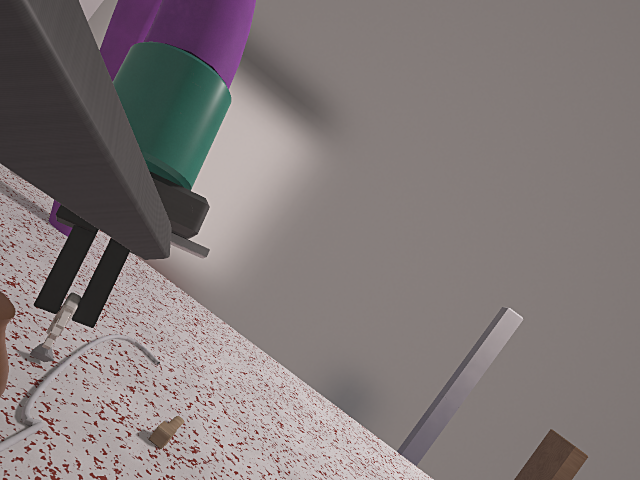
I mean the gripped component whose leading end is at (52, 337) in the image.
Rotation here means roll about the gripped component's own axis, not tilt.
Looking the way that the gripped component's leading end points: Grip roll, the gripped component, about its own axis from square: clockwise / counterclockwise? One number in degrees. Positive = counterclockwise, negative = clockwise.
6

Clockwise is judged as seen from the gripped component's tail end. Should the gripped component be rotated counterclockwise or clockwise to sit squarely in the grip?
Clockwise

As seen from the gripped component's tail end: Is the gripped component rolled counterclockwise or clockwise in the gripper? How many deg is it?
Counterclockwise, 6°
